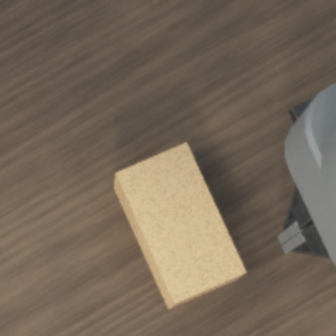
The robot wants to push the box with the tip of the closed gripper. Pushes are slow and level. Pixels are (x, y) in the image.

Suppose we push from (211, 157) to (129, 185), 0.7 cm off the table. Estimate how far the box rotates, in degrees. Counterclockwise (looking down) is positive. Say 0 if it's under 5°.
42
